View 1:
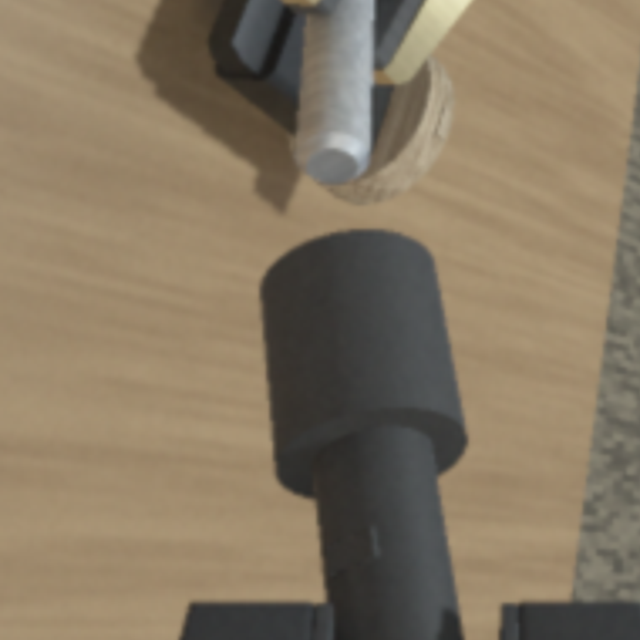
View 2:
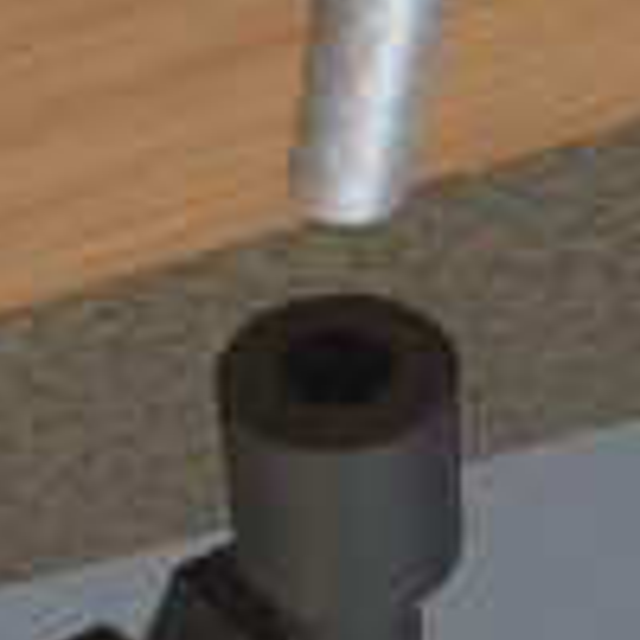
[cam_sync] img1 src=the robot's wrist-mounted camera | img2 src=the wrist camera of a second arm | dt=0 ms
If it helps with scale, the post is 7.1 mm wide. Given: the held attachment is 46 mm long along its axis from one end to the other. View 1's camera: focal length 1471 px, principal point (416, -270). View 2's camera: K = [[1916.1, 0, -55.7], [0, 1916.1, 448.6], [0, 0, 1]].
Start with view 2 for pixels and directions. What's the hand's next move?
Tilt the held attachment's tail end 11° to the left, pivoting on its leading end. Move the held attachment 1 mm to the left and 1 mm away from the viewer. Then slide it straight on.
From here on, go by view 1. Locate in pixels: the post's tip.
(331, 166)
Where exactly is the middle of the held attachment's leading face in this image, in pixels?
(347, 277)
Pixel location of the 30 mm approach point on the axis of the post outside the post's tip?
(315, 472)
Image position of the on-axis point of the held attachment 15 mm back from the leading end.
(371, 448)
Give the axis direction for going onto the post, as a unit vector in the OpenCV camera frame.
[-0.01, -0.54, 0.84]
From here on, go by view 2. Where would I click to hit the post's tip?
(341, 198)
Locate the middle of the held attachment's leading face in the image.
(335, 367)
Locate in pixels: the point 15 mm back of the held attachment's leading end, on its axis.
(346, 532)
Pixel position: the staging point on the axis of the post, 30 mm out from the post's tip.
(280, 535)
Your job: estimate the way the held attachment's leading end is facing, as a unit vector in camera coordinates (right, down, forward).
[-0.18, -0.73, -0.66]
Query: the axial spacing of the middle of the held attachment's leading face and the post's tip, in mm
12 mm
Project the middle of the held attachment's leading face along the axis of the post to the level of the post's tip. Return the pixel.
(365, 213)
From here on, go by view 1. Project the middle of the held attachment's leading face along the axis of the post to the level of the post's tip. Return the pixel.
(352, 166)
